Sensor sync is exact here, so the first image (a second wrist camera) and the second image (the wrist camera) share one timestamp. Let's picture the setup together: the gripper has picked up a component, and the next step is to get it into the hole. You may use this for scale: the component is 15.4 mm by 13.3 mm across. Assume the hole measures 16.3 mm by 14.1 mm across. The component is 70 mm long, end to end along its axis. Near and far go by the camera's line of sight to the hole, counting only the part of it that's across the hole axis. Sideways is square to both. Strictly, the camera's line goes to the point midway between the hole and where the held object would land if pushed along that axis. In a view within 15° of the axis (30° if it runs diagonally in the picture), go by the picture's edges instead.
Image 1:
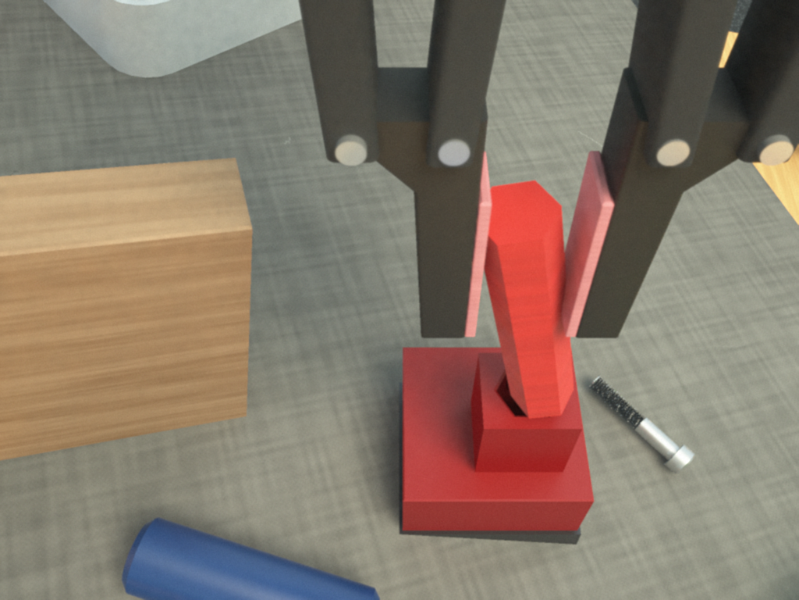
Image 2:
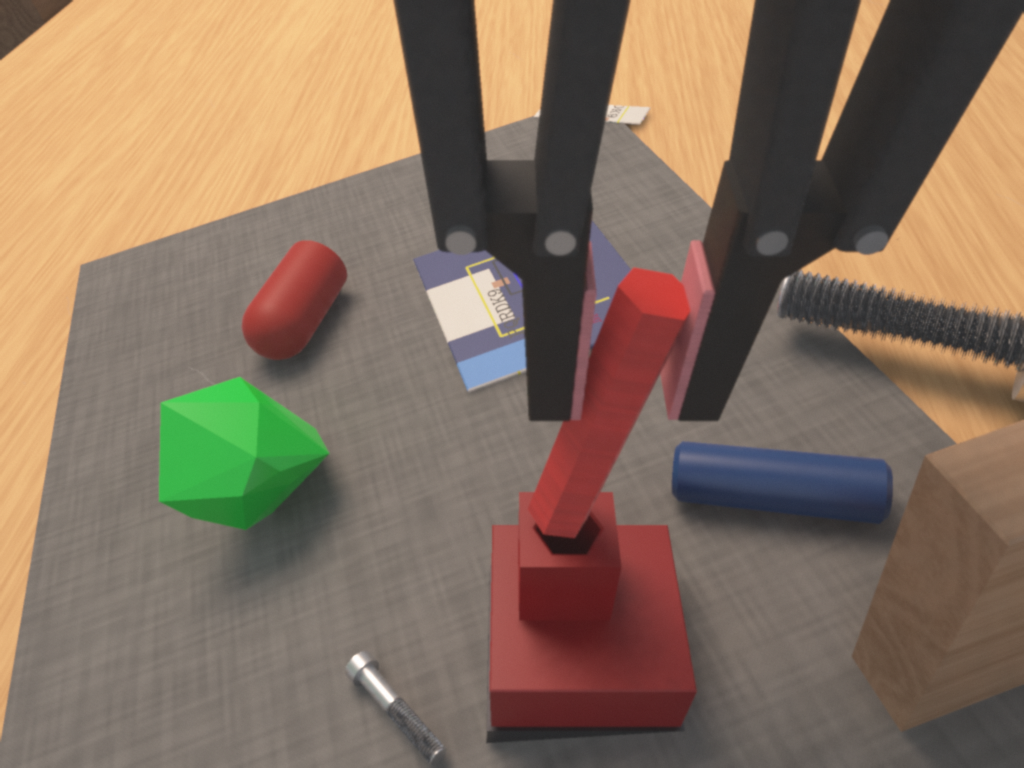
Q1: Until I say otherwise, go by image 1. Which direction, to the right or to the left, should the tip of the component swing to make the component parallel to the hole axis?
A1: Left
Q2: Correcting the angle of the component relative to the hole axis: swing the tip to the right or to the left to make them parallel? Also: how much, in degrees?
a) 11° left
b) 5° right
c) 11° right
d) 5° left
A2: a
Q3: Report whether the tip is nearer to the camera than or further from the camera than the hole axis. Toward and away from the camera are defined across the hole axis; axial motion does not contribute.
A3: Nearer
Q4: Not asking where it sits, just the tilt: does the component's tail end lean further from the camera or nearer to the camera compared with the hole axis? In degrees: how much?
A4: 5° nearer
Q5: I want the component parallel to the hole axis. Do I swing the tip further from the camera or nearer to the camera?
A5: Nearer
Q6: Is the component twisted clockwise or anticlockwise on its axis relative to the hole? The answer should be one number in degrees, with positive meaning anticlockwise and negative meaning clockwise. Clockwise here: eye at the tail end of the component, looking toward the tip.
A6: 0
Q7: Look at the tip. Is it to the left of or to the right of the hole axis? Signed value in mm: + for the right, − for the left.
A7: 3.3
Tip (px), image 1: (542, 392)
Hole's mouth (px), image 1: (528, 389)
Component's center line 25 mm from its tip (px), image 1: (534, 341)
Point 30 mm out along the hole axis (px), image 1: (547, 324)
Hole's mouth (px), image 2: (568, 527)
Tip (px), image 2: (557, 512)
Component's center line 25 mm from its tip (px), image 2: (586, 449)
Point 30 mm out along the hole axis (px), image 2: (576, 452)
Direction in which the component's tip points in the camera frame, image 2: [-0.21, 0.69, 0.69]
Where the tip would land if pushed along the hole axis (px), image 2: (557, 519)
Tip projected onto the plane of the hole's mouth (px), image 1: (540, 397)
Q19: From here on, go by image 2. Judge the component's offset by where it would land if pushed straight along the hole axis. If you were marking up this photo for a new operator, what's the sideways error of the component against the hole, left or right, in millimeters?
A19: Left, 2.9 mm
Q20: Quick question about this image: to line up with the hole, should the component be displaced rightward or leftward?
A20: It should be displaced rightward.
